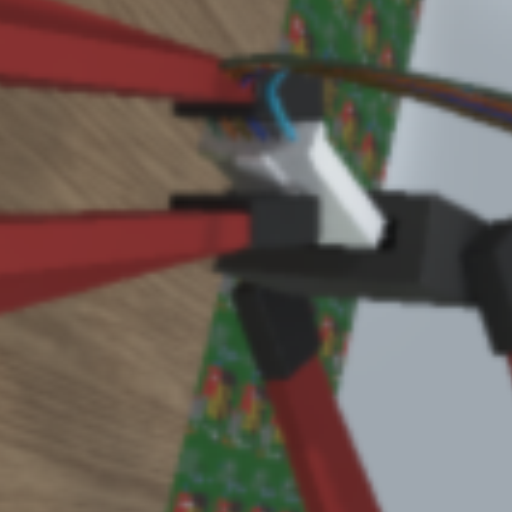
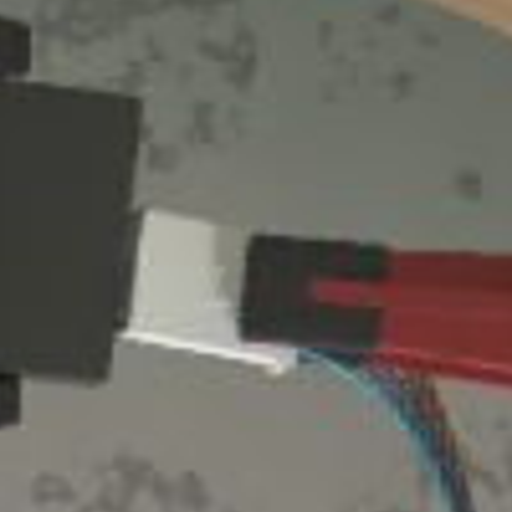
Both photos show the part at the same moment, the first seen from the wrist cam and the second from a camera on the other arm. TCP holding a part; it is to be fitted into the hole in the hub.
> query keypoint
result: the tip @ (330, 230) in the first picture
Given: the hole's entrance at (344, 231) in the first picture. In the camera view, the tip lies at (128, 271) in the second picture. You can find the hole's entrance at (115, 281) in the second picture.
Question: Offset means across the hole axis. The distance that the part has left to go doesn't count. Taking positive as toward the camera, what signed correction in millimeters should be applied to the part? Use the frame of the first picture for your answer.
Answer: +1.6 mm

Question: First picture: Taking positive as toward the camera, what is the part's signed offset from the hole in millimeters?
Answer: -1.6 mm

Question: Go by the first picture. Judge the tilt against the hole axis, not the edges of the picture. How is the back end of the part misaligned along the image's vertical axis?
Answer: Tilted up

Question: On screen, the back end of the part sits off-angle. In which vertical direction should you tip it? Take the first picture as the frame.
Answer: Down

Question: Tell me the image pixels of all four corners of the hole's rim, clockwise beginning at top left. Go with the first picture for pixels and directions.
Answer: (297, 212), (398, 216), (394, 251), (293, 245)

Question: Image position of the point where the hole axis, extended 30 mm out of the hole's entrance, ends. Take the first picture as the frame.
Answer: (247, 191)

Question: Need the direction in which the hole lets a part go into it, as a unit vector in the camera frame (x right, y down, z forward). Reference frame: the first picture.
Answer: [0.51, 0.19, 0.84]

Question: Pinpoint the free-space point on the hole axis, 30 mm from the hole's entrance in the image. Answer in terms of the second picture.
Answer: (325, 310)

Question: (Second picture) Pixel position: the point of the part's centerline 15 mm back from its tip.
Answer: (220, 290)

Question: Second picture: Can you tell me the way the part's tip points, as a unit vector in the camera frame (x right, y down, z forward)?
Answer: [-0.93, -0.17, -0.33]

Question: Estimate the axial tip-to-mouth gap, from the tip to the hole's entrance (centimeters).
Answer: 0.15 cm

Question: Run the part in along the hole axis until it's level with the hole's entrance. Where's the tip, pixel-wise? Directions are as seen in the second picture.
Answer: (117, 269)

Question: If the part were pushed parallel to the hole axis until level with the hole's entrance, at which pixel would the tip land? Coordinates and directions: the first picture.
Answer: (335, 232)
